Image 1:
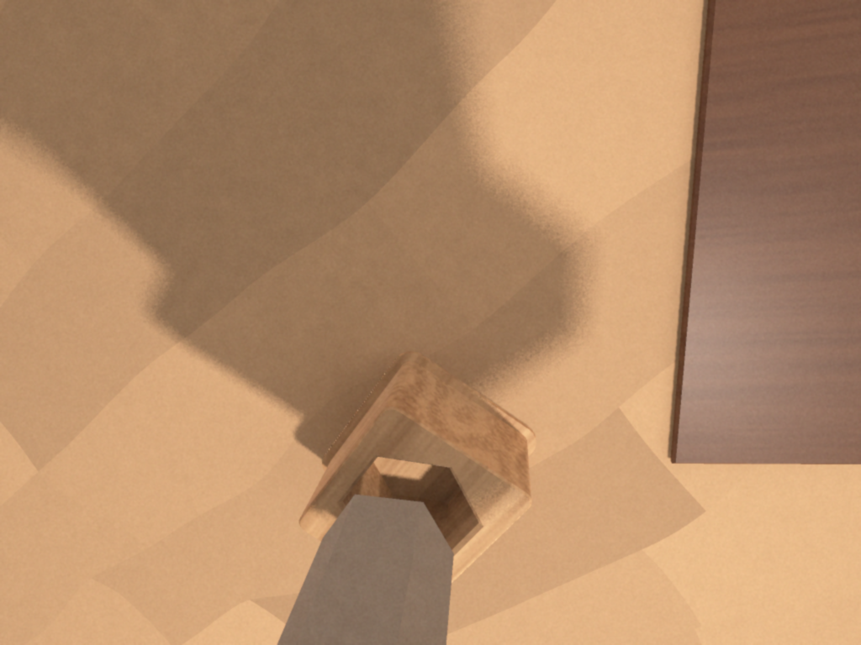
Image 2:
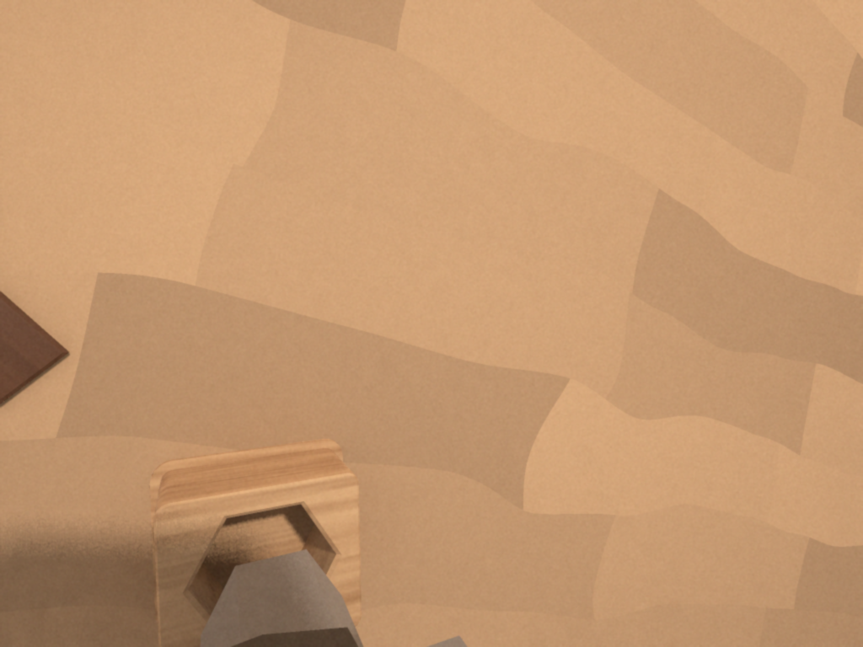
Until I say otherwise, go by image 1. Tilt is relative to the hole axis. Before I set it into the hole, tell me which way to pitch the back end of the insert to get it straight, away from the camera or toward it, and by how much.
Away from the camera by 2°
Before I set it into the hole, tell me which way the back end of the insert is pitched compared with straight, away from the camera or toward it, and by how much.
Toward the camera by 2°
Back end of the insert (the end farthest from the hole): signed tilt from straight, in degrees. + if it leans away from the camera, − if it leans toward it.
-2°
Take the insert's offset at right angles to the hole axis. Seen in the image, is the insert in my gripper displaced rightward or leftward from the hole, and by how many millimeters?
Leftward, 2 mm
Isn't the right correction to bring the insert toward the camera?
No
